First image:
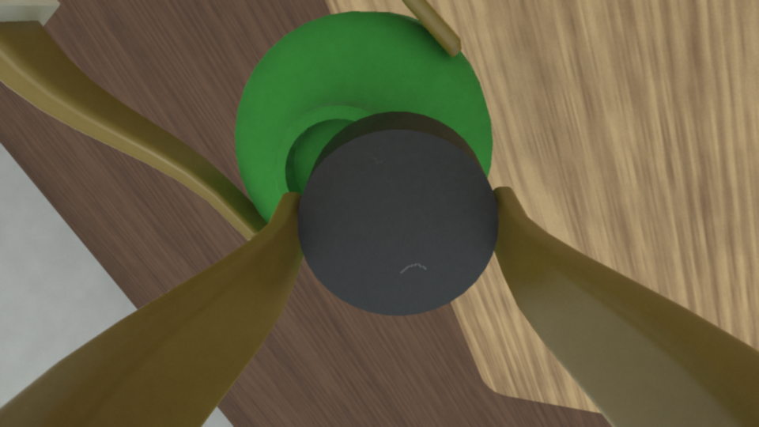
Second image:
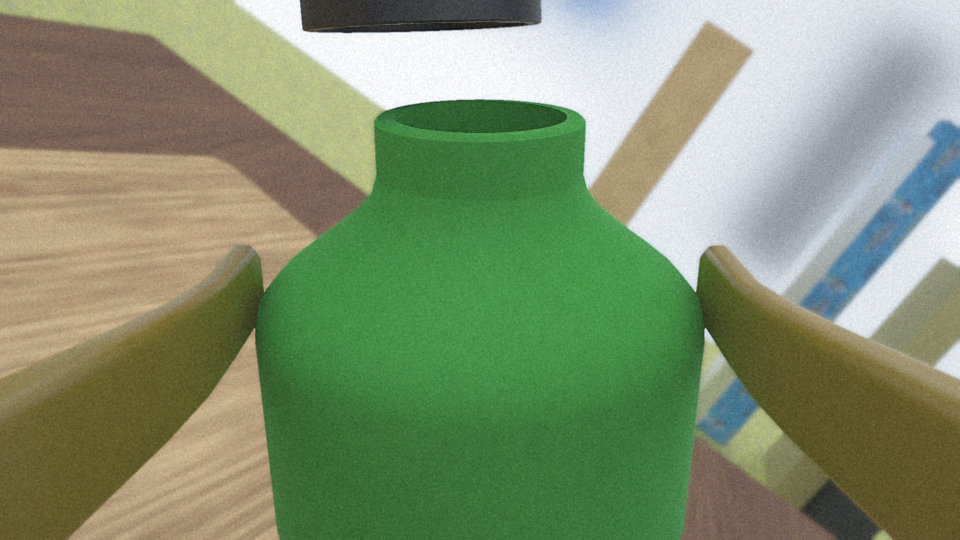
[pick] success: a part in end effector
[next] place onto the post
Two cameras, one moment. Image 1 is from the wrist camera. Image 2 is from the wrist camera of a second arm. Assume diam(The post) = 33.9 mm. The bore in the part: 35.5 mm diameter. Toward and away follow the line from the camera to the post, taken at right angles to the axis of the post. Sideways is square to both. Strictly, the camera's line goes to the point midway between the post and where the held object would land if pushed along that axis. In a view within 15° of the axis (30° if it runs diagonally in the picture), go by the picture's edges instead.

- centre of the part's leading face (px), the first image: (397, 199)
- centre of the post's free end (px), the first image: (340, 175)
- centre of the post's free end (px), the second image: (479, 115)
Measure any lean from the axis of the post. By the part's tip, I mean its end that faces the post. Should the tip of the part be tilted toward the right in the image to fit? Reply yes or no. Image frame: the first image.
yes
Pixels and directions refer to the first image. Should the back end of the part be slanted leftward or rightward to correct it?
It should be slanted leftward.
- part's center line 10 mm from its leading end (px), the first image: (397, 215)
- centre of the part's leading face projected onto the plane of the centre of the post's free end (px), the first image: (401, 184)
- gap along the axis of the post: 12.4 mm
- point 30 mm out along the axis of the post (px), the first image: (313, 212)
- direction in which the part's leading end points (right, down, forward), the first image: [0.02, -0.36, 0.93]
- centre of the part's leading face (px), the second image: (423, 28)
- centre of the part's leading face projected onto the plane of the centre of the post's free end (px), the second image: (424, 103)
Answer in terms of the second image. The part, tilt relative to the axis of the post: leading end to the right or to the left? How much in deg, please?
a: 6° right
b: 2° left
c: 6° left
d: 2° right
d
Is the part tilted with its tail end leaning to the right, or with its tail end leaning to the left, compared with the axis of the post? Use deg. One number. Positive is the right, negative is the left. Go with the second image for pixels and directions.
-2
